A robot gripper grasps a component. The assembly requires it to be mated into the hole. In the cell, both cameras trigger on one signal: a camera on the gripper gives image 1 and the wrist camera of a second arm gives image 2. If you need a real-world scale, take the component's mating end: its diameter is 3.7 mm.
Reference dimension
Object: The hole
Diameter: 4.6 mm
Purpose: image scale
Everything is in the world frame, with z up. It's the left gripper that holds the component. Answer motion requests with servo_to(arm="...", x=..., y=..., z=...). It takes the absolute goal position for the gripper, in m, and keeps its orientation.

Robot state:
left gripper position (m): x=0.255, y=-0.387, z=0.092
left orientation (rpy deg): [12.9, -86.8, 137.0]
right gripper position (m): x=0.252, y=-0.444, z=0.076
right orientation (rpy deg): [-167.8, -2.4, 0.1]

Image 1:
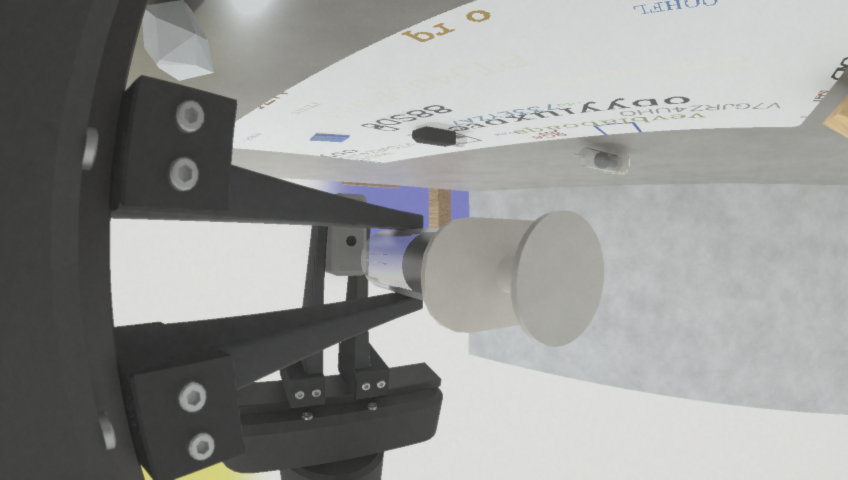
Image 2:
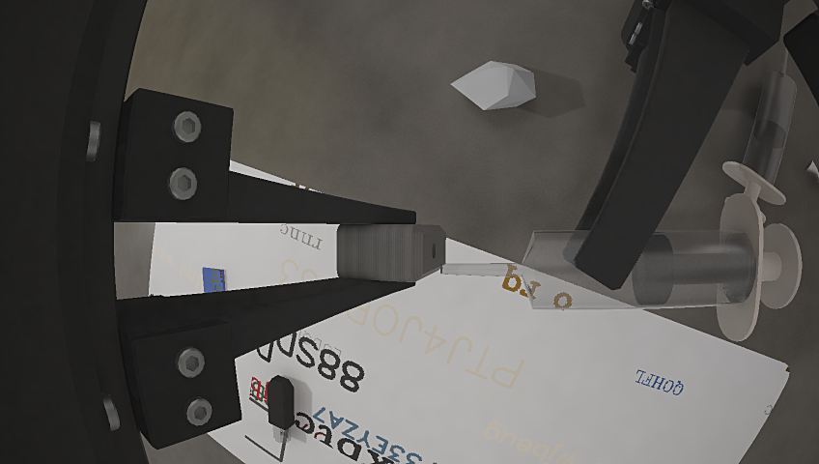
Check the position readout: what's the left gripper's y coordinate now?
-0.387 m
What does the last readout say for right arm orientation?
[-167.8, -2.4, 0.1]
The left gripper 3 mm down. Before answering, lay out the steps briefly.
Now at x=0.255, y=-0.387, z=0.092
Move by x=0.000, y=0.000, z=-0.003
x: 0.255 + 0.000 = 0.255
y: -0.387 + 0.000 = -0.387
z: 0.092 - 0.003 = 0.089
Answer: servo_to(arm="left", x=0.255, y=-0.387, z=0.089)
